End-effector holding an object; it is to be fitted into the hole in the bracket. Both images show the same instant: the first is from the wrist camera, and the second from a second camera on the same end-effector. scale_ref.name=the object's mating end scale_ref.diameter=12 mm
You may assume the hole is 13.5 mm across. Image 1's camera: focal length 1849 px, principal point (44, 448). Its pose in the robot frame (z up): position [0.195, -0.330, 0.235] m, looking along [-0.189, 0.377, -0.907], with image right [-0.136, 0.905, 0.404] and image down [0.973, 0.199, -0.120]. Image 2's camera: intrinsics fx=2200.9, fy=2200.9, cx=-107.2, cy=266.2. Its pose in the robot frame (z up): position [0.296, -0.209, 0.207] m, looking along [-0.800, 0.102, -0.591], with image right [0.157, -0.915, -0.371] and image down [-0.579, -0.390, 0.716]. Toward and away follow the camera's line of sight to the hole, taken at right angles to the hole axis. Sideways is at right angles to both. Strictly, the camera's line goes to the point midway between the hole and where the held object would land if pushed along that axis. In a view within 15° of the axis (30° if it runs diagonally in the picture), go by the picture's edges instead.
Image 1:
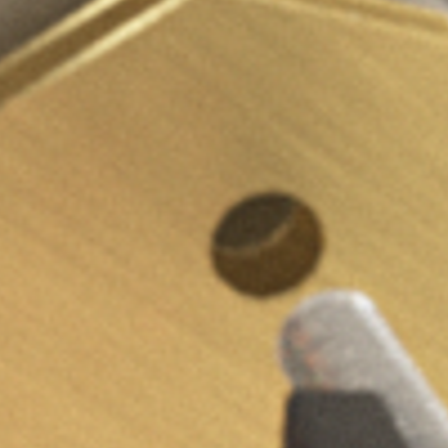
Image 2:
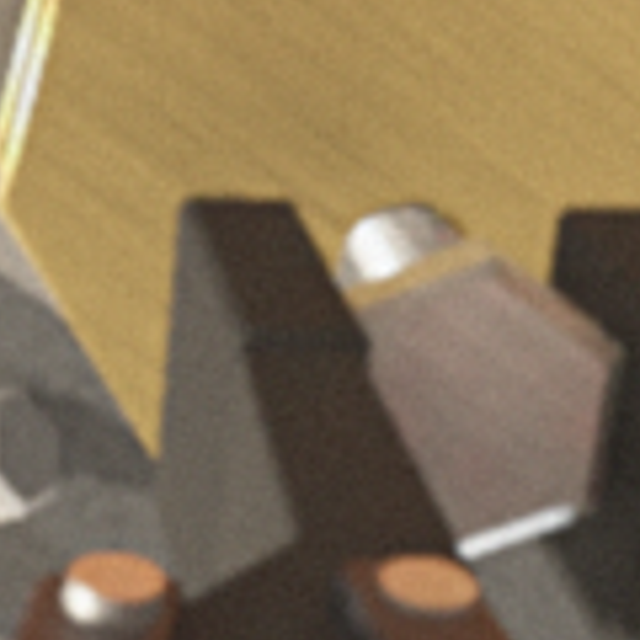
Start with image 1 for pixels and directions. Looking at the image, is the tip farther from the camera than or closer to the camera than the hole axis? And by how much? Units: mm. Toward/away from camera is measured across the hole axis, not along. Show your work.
Image 1: tip at (326, 337), hole at (267, 248)
Image 2: tip at (403, 270), hole at (408, 267)
Let g be the gap along the axis, d the offset away from image 1's camera, and s the offset to the right in image 1
s ≈ 0.9 mm
In image 1 it looks 11.4 mm out along the axis: 0.36 g + 0.93 d - 0.01 s = 11.4
In image 2 it looks 0.0 mm out along the axis: 0.37 g - 0.93 d - 0.05 s = 0.0
Solving: g = 15.7 mm, d = 6.2 mm
Answer: 6.2 mm farther
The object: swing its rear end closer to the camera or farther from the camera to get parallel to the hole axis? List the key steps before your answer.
Tip at (326, 337)
10 mm back along its center line: (356, 385)
If it were straight, that would be at (346, 373)
The difference has a component of 16.5 px farther from the camera
At about 8.84 px/mm, that's 16.5 / 8.84 = 1.9 mm
Its rear end leans asin(1.9 / 10) = 11° that way, so its tip points closer to the camera
Answer: Closer
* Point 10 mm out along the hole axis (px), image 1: (283, 277)
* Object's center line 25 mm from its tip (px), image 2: (428, 325)
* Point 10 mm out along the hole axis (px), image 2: (429, 301)
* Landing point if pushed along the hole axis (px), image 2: (373, 220)
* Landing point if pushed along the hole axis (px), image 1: (298, 288)
